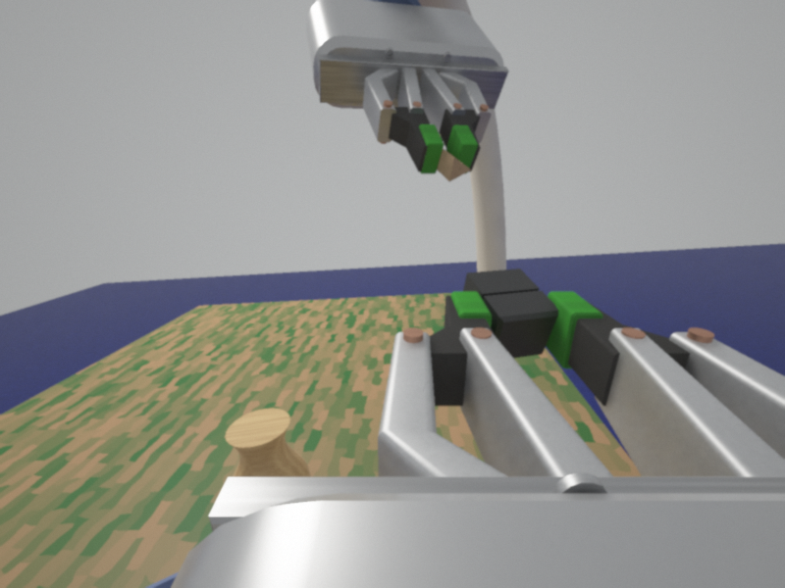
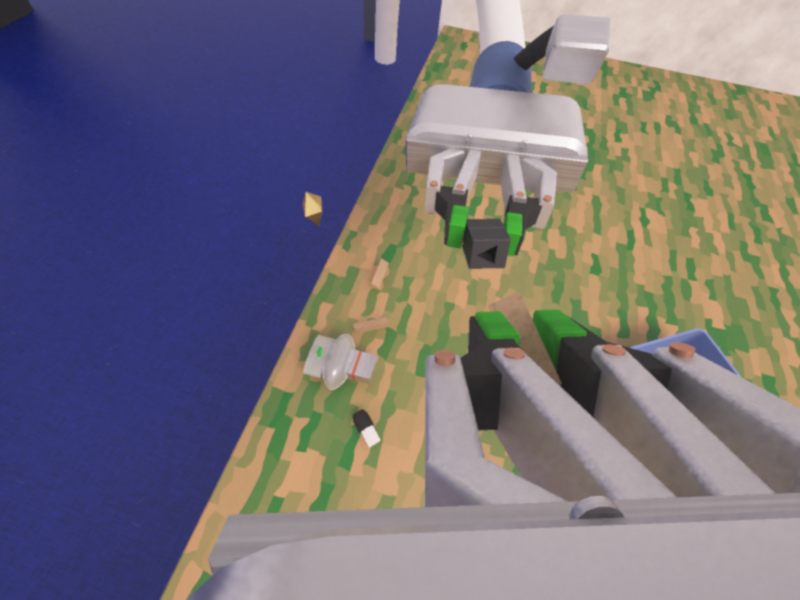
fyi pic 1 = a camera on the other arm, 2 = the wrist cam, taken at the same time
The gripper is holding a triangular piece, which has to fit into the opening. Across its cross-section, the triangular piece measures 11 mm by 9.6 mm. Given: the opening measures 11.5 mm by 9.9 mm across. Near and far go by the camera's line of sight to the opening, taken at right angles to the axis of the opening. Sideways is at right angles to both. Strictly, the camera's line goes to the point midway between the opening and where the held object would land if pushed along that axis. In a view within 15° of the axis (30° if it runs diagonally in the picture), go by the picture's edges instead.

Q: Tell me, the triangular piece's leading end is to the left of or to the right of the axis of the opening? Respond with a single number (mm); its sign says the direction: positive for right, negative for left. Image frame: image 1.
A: +23.3

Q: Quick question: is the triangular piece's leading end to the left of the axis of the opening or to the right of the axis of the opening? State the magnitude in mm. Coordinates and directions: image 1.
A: right, 23.3 mm

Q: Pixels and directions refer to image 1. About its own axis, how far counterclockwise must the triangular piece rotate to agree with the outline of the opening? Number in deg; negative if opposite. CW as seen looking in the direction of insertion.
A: -1

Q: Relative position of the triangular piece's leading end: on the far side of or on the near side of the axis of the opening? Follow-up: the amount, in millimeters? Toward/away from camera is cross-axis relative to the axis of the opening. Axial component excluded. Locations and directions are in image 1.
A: near side, 5.7 mm

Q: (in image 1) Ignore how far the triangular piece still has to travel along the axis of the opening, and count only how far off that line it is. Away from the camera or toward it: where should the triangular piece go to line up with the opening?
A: Away from it

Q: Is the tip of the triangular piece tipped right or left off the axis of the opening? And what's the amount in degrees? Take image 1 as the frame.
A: 0 deg
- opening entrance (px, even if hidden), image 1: (487, 291)
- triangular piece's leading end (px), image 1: (458, 169)
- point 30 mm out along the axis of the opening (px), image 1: (455, 249)
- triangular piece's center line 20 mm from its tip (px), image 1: (443, 157)
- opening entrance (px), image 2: (489, 254)
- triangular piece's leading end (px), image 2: (506, 304)
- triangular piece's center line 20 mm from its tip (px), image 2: (524, 347)
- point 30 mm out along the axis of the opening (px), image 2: (504, 290)
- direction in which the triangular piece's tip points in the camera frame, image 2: [-0.03, -0.63, 0.78]
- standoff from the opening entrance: 64.6 mm
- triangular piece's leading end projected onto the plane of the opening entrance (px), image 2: (471, 217)
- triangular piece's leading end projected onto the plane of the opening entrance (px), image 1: (535, 233)
